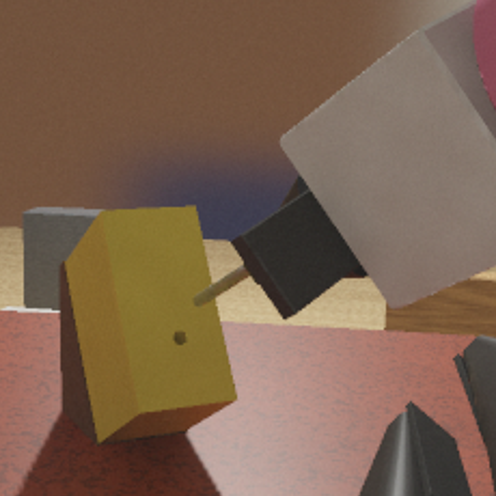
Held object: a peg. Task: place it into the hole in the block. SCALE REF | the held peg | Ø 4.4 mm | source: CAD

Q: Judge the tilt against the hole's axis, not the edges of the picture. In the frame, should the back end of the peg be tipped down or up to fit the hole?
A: up
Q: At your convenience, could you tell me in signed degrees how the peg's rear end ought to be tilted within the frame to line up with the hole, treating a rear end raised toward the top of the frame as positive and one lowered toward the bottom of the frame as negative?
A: +3°
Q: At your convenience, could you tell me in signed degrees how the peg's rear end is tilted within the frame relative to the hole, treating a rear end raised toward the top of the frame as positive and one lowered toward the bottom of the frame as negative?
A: -3°
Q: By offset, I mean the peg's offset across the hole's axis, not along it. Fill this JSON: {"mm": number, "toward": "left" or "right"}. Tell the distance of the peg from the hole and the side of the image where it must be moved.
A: {"mm": 1.7, "toward": "left"}
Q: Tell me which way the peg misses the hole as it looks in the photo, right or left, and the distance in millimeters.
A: Right, 1.7 millimeters
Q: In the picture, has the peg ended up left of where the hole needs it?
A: No
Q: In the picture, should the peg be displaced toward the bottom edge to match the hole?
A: Yes
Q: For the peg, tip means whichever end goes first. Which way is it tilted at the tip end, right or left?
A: left
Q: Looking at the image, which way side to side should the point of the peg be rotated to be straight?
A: Right
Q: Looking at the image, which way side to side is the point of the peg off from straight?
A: Left
